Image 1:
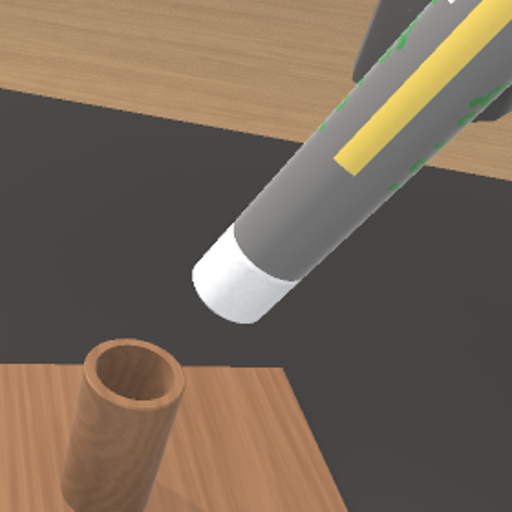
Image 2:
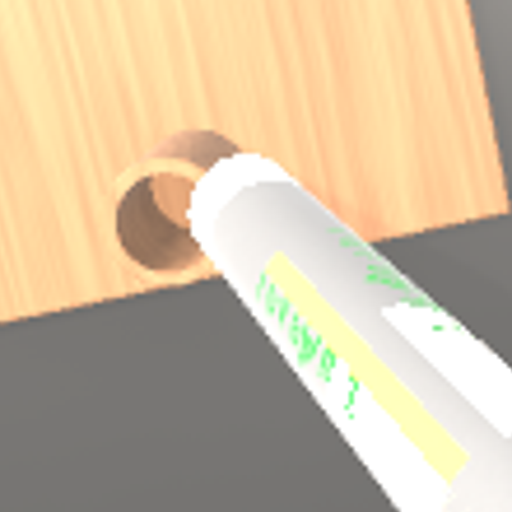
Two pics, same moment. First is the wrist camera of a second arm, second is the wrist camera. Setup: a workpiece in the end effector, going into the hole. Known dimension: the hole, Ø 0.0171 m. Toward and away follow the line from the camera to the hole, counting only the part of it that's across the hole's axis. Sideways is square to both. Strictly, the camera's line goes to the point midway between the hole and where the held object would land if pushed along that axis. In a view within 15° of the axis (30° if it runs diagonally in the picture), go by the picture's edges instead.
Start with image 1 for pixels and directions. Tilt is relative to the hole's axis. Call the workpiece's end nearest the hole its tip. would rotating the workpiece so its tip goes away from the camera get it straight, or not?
no
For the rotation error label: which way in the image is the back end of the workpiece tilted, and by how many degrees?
Right, 20°
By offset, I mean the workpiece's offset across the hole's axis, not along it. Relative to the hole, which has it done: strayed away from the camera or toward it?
away
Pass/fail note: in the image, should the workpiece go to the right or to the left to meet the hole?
To the left
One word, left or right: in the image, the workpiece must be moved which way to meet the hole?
left
